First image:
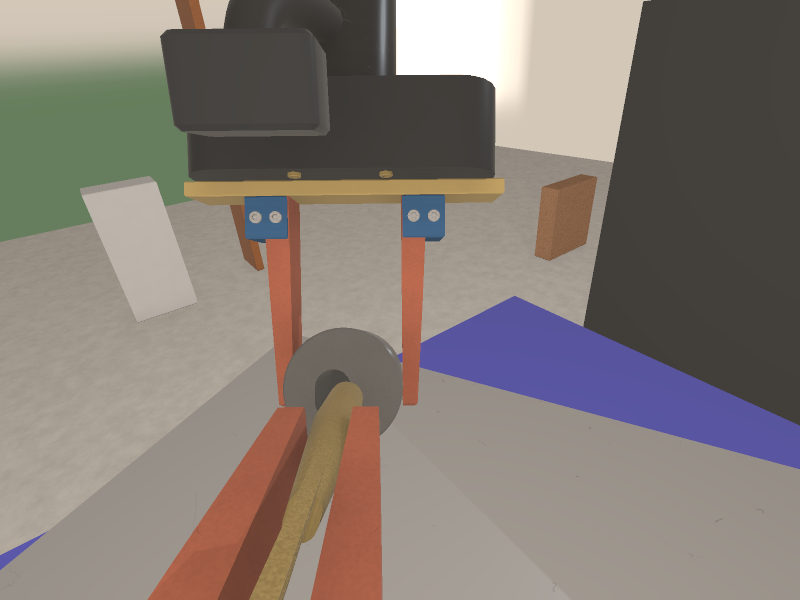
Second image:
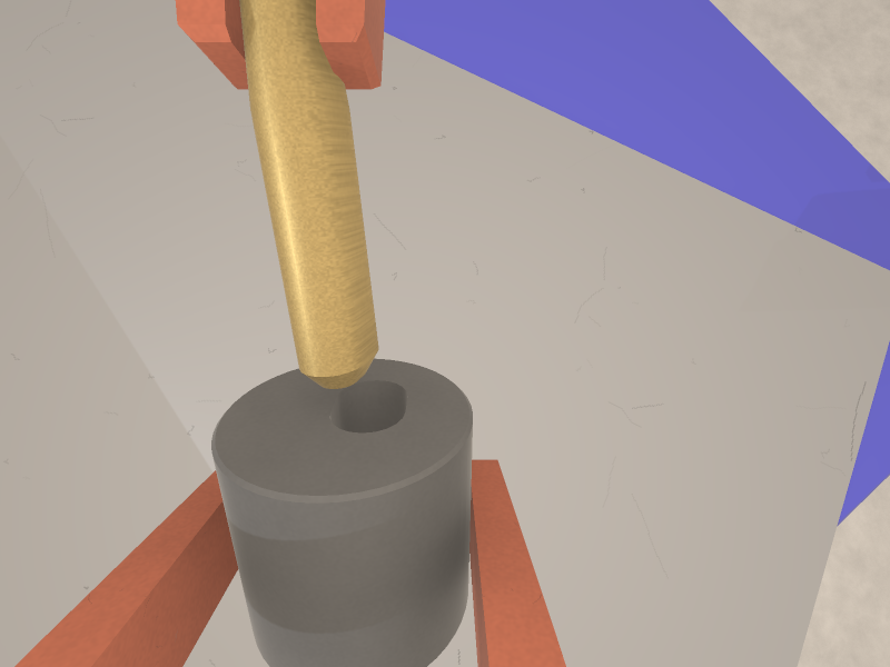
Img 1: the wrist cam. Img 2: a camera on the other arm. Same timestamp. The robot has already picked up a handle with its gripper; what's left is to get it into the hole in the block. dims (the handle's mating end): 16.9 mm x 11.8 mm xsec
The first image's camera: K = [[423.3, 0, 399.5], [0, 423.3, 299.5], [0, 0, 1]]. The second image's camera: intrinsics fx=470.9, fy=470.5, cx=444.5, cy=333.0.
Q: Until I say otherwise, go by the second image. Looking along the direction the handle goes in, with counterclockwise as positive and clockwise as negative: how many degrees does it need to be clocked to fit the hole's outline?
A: 18°
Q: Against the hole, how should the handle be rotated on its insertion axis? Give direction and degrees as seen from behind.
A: Anticlockwise 18°
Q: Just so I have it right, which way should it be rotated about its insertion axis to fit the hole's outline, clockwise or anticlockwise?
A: Anticlockwise
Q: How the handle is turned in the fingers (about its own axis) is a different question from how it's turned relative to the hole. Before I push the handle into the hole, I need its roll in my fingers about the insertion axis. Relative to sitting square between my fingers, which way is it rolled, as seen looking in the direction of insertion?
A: Clockwise
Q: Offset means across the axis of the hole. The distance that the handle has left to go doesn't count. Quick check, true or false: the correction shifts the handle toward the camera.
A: True
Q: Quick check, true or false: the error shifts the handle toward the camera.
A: False
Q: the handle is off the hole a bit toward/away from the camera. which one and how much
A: away, 4 mm
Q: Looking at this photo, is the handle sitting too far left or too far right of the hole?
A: It's sitting too far left.
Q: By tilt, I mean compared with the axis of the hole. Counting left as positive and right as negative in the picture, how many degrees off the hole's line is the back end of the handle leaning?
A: 3°
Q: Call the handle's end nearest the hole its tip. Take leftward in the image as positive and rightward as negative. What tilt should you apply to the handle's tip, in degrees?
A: 3°
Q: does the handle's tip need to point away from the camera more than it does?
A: yes
